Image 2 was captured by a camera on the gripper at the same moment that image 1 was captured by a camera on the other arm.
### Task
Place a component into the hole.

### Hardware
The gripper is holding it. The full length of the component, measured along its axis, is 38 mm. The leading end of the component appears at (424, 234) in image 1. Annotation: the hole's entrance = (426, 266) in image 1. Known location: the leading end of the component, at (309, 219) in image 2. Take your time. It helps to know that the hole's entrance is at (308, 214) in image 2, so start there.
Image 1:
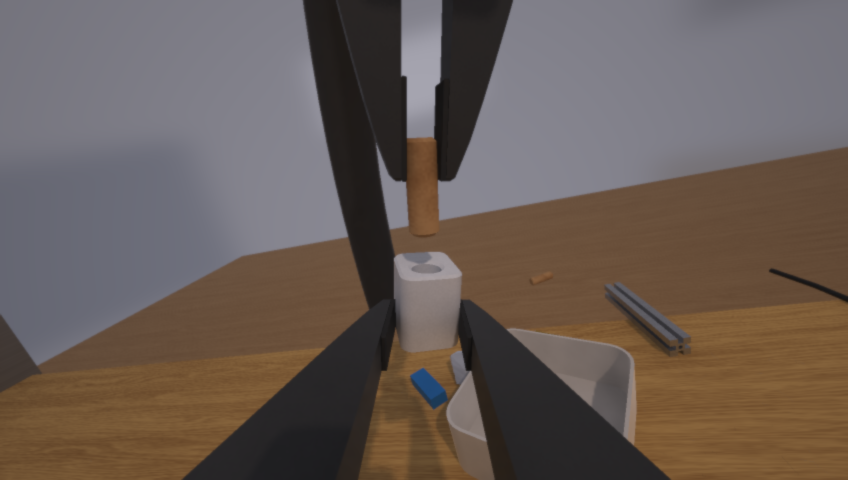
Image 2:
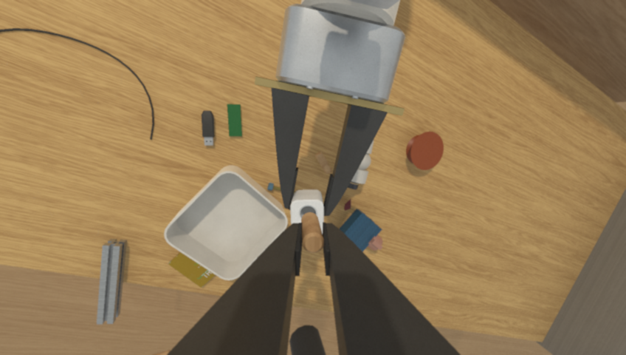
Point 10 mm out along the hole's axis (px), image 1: (426, 244)
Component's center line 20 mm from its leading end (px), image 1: (422, 185)
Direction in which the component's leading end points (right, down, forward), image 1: [0.04, 0.95, 0.30]
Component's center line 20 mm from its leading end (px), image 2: (311, 231)
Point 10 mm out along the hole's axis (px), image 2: (307, 219)
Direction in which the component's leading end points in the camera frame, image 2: [-0.08, -0.17, 0.98]
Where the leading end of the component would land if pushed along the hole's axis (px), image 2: (309, 212)
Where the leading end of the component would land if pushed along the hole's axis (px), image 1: (423, 267)

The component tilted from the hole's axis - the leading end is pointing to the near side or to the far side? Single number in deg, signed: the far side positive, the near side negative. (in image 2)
1

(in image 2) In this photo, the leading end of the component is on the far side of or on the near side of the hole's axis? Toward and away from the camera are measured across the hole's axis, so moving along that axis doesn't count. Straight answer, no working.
Near side

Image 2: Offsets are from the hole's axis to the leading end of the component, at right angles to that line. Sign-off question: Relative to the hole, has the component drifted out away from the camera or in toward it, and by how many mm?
In toward the camera, 1.4 mm

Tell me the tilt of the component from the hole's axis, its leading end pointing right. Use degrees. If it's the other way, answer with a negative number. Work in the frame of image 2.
-4
